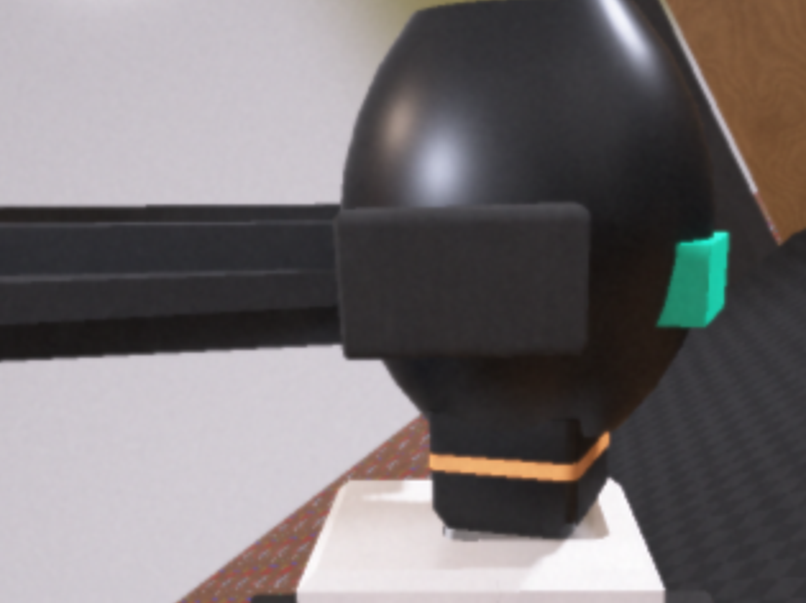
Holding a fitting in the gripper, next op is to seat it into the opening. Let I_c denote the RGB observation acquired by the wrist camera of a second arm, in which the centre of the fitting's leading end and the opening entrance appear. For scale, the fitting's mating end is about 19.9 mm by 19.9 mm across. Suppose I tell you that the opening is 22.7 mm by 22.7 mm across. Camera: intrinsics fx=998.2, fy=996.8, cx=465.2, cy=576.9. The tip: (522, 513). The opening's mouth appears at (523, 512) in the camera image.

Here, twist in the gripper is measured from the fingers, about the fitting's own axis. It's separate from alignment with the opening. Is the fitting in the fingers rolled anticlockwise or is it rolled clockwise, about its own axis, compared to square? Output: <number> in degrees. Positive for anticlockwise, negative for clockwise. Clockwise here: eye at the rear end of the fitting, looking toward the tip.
-21.4
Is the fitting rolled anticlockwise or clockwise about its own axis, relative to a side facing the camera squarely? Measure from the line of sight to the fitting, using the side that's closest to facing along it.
clockwise
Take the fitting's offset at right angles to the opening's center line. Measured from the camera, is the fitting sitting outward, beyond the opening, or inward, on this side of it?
Inward
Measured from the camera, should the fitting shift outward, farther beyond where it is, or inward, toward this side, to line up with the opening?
Outward
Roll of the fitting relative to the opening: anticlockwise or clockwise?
clockwise
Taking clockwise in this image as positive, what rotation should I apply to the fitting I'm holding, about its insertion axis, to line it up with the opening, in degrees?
-19.5°
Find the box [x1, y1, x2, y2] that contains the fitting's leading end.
[442, 490, 597, 540]
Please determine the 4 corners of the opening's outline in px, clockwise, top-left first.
(446, 488), (594, 487), (612, 540), (441, 541)
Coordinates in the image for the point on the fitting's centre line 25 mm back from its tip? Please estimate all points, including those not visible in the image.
(521, 330)
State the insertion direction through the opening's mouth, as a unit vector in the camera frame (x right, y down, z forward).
[0.01, 0.92, 0.39]
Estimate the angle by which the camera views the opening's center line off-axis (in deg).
70.8
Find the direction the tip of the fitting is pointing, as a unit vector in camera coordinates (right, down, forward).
[0.03, 0.92, 0.39]
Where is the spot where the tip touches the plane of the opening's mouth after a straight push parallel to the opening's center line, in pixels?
(522, 523)
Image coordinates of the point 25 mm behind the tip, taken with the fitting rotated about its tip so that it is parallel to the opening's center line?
(524, 330)
